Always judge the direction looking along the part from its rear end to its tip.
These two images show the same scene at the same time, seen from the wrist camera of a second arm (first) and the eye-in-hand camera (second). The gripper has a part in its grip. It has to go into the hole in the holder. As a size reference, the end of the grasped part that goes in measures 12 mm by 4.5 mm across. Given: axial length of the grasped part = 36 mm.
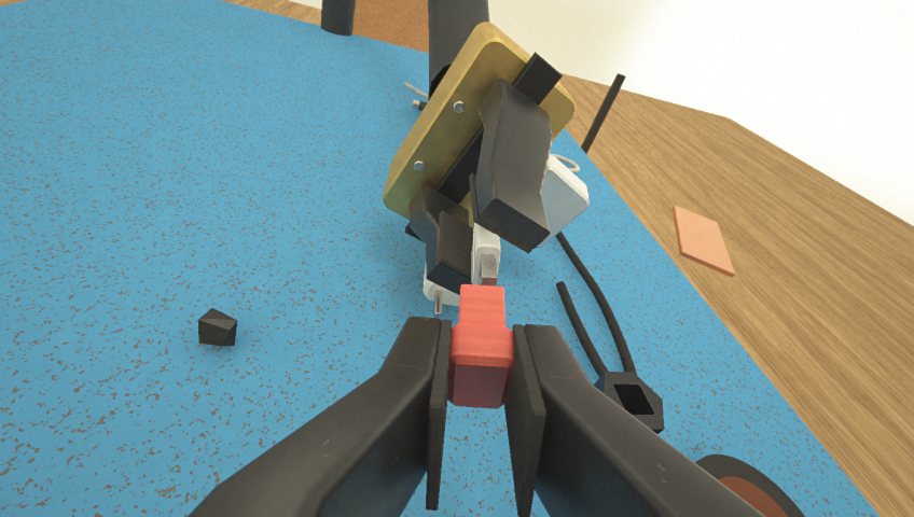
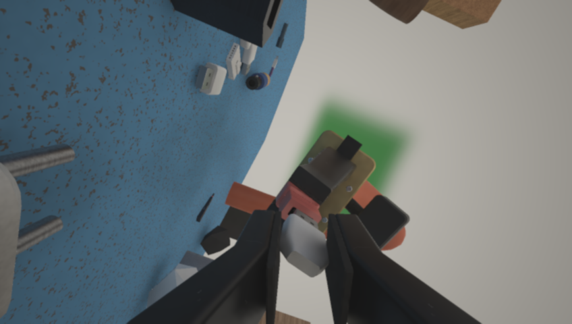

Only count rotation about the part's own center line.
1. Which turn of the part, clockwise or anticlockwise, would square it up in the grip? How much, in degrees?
Anticlockwise, 32°
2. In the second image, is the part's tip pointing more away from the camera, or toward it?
Away
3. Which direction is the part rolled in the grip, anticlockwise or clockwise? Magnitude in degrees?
Clockwise, 32°
